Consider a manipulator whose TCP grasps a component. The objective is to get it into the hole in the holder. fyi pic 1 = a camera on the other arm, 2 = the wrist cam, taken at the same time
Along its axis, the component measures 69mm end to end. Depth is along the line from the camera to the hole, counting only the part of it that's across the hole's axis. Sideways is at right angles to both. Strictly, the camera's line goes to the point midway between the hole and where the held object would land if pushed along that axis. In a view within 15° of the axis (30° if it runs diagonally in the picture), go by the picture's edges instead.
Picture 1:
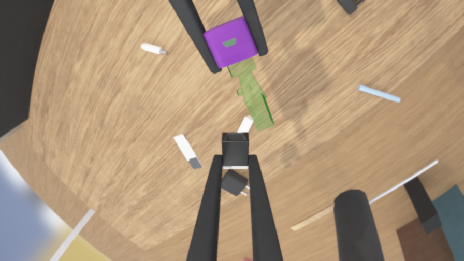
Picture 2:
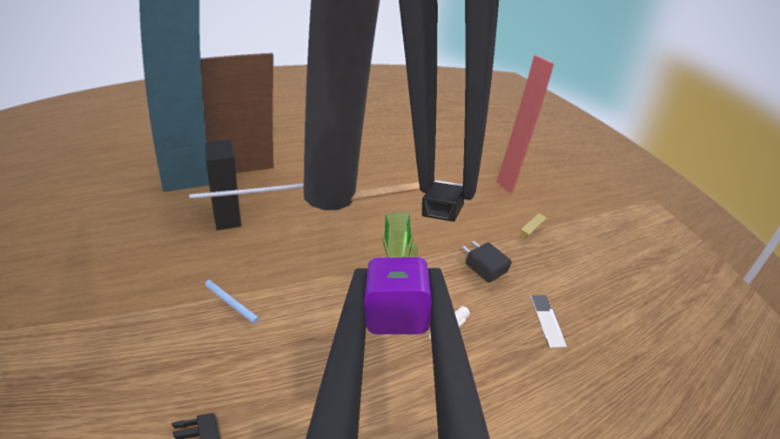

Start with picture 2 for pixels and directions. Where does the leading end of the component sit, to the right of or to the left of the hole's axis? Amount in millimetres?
left, 13.6 mm

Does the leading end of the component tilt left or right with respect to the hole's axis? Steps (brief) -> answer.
Leading end at (397, 218)
50 mm back along its center line: (397, 280)
If it were straight, that would be at (351, 274)
The difference has a component of 40.8 px right
At about 2.55 px/mm, that's 40.8 / 2.55 = 16.0 mm
Its back end leans asin(16.0 / 50) = 19° that way, so its leading end points left
Final answer: left

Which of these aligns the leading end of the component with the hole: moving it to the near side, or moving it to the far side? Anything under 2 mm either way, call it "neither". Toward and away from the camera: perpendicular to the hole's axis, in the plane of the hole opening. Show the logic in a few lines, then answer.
Picture 2: leading end at (397, 218), hole at (438, 209)
Picture 1: leading end at (265, 126), hole at (235, 136)
Let g be the gap along the axis, d the offset away from picture 2's camera, and s the offset to the right in picture 2
s ≈ -13.6 mm
In picture 2 it looks 14.4 mm out along the axis: 0.51 g + 0.86 d + 0.06 s = 14.4
In picture 1 it looks 6.4 mm out along the axis: 0.82 g + 0.49 d + 0.3 s = 6.4
Solving: g = 3.4 mm, d = 15.7 mm
Final answer: near side
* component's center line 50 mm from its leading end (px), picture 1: (237, 55)
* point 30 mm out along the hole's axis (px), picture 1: (234, 92)
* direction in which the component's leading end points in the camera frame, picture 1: [0.38, 0.78, 0.50]
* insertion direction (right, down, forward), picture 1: [0.01, 0.84, 0.55]
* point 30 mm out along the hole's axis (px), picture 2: (418, 240)
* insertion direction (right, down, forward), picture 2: [0.38, -0.45, 0.81]
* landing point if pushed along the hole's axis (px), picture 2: (400, 215)
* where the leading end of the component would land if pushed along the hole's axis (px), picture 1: (265, 130)

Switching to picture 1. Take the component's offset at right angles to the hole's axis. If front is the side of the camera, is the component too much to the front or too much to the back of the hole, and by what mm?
Too much to the back, 8.1 mm.

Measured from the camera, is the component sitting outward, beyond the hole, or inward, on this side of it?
Outward
